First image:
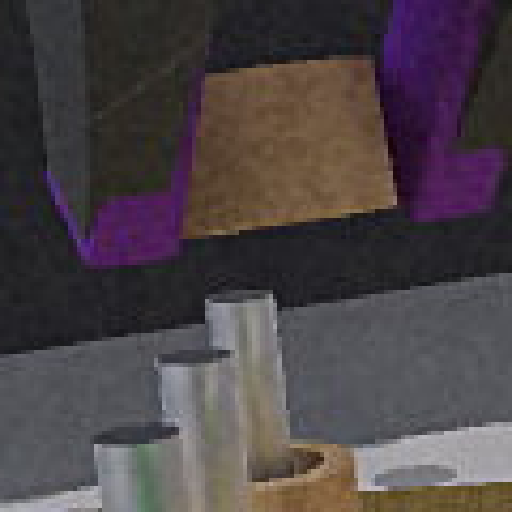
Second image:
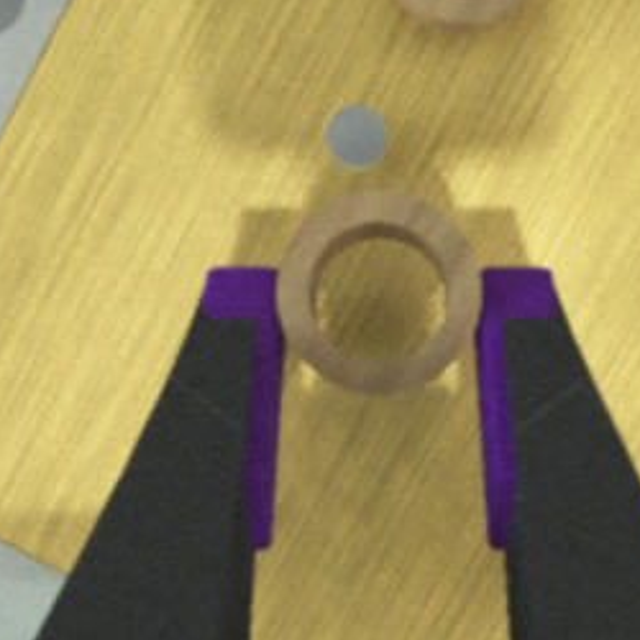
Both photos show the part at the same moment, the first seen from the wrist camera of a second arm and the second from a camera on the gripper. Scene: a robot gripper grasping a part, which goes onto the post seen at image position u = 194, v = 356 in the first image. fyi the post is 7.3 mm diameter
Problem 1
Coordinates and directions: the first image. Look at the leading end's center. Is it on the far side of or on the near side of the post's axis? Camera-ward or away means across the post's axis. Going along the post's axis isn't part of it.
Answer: near side
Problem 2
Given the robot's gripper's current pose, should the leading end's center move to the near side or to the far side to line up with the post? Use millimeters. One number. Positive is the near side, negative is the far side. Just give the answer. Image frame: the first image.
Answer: -17.3
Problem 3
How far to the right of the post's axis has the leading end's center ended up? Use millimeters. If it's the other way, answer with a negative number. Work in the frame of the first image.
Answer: +9.0
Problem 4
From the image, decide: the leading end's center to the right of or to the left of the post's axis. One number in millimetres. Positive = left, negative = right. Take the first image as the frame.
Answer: -9.0
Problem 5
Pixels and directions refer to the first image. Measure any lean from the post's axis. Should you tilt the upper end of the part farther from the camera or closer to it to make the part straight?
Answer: closer
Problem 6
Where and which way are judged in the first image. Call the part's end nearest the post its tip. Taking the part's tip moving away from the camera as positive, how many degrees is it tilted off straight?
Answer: -8.3°
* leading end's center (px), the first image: (278, 224)
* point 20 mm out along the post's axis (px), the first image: (166, 146)
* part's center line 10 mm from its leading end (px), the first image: (257, 108)
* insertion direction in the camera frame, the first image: [0.06, 0.94, 0.34]
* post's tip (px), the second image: (356, 135)
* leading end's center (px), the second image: (380, 302)
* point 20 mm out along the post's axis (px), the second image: (353, 126)
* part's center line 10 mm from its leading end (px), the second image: (379, 294)
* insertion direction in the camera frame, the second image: [0.00, -0.11, 0.99]
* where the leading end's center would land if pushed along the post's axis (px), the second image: (380, 294)
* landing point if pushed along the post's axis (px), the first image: (297, 385)
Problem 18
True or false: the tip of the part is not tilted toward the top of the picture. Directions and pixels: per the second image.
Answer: True
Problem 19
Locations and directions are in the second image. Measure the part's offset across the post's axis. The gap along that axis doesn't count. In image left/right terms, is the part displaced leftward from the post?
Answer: No
